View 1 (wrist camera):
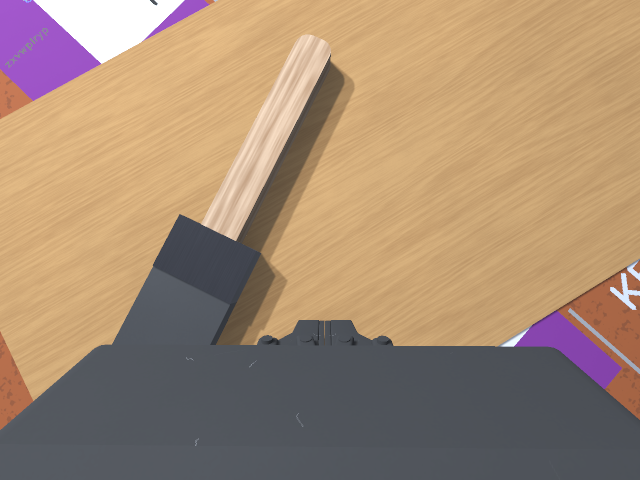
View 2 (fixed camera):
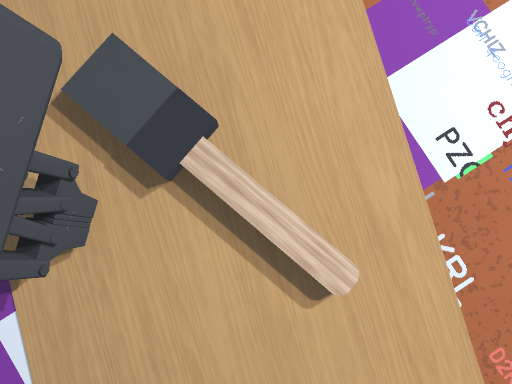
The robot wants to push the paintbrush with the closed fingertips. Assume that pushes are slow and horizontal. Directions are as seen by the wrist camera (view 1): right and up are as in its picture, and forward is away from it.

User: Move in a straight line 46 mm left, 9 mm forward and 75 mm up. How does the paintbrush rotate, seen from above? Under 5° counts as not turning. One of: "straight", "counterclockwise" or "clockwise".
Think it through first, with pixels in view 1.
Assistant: The push goes from [324, 333] to [228, 171].
In view 1, it goes mostly up.
The center of mass is at [224, 230].
The push's line passes right of the center of mass.
Pushing up, right of the center of mass, turns it counterclockwise.
Answer: counterclockwise

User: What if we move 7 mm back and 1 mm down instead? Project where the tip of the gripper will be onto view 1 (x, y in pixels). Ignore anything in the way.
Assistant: [325, 341]

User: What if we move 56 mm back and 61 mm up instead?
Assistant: [327, 179]
